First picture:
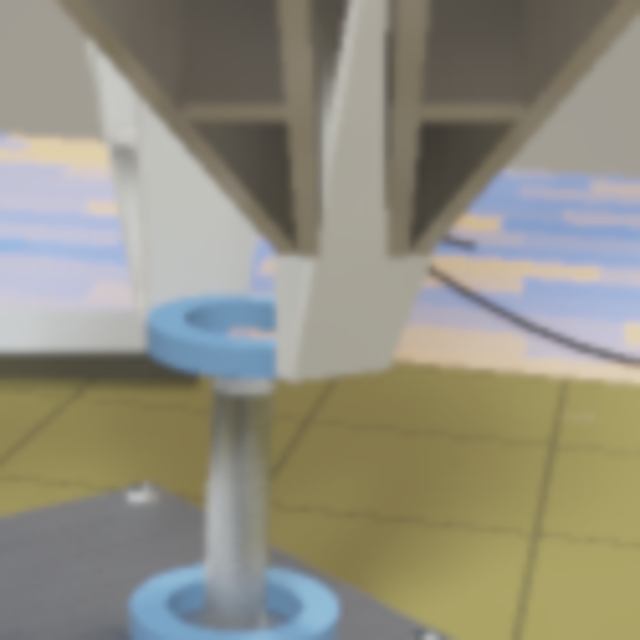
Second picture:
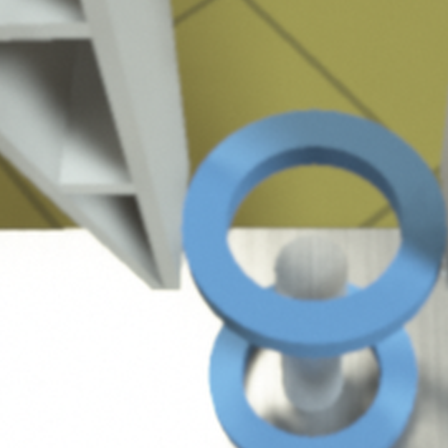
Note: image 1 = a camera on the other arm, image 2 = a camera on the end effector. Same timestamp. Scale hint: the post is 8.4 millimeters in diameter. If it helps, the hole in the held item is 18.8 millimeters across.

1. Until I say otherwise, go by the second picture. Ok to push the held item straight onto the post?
Yes. It's lined up and straight, so slide it straight on.
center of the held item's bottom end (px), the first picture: [253, 349]
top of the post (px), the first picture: [243, 385]
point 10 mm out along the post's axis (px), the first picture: [245, 312]
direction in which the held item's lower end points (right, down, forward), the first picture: [-0.05, 0.97, 0.23]
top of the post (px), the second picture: [311, 268]
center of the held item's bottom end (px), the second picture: [314, 239]
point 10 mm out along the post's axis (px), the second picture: [311, 226]
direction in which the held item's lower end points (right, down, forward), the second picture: [0.00, 0.42, 0.91]
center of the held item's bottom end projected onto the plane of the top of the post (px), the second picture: [314, 259]
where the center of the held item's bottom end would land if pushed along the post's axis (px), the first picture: [251, 384]
